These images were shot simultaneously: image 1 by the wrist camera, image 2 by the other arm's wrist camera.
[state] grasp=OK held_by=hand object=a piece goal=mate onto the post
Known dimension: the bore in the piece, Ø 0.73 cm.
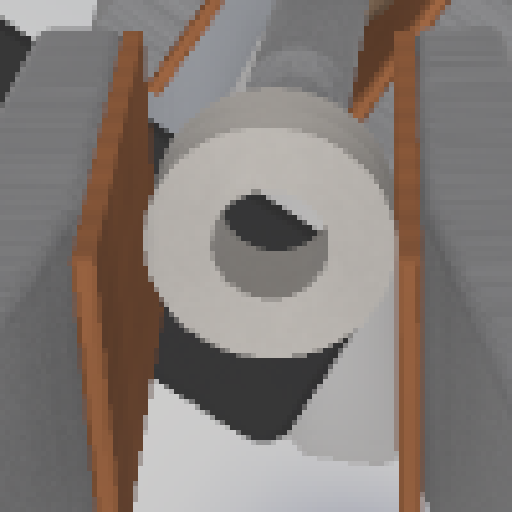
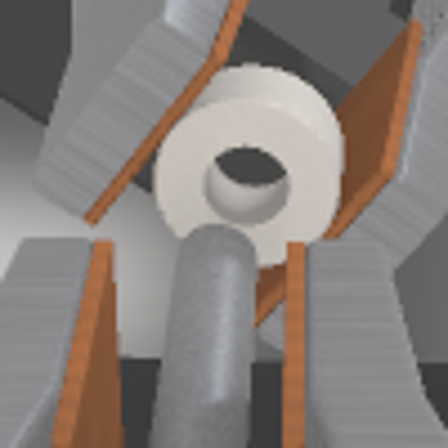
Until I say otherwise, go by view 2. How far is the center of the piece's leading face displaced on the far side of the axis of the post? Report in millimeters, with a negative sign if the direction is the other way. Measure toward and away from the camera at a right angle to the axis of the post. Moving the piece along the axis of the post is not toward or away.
-6
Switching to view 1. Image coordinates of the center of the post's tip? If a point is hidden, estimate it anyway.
[295, 104]
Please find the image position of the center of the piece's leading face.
[275, 199]
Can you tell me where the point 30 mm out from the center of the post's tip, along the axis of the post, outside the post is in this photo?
[249, 282]
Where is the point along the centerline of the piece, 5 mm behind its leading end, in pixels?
[271, 228]
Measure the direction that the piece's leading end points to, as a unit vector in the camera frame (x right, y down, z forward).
[-0.01, -0.20, 0.98]
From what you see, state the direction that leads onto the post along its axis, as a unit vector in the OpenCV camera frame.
[0.03, -0.17, 0.98]
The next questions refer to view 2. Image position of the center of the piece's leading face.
[246, 186]
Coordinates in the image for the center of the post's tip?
[217, 253]
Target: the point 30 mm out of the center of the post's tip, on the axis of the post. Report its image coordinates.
[231, 113]
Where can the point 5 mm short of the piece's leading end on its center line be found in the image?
[251, 161]
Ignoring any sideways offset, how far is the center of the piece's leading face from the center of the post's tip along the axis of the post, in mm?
1 mm
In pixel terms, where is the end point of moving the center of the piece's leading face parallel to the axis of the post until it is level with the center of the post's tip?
[246, 189]
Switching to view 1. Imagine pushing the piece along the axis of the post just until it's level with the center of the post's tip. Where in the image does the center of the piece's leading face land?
[276, 196]
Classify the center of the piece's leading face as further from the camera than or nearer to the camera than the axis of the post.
Further
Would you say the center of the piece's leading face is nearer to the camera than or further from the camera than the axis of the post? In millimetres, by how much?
Further, 6 mm
